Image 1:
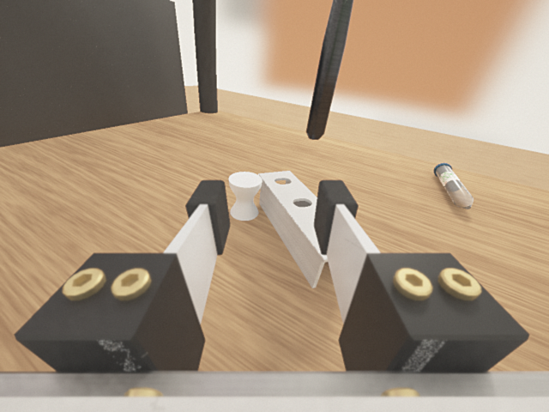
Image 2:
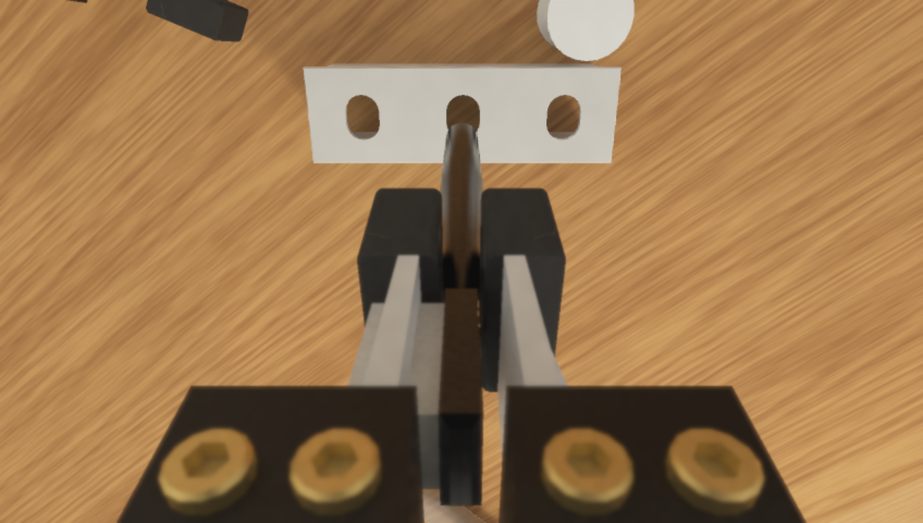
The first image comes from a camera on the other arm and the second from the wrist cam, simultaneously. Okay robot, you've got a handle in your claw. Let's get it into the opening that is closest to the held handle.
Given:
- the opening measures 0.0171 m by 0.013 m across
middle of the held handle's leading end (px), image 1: x=313, y=138
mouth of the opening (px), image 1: x=302, y=202
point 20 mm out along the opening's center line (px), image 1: x=307, y=181
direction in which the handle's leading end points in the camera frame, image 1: [-0.10, 0.81, 0.57]
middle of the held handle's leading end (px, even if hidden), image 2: x=461, y=143
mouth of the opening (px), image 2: x=463, y=117
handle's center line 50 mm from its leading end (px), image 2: x=461, y=195
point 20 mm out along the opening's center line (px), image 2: x=463, y=128
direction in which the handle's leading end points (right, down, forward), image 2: [0.00, -0.41, 0.91]
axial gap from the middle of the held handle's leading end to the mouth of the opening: 54.5 mm
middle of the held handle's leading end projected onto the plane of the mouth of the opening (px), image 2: x=461, y=111
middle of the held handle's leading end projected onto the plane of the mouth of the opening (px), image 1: x=300, y=203
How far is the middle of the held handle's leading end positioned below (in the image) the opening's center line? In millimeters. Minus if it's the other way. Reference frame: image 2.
-2.5
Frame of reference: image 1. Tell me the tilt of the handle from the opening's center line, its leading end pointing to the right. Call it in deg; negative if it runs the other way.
0
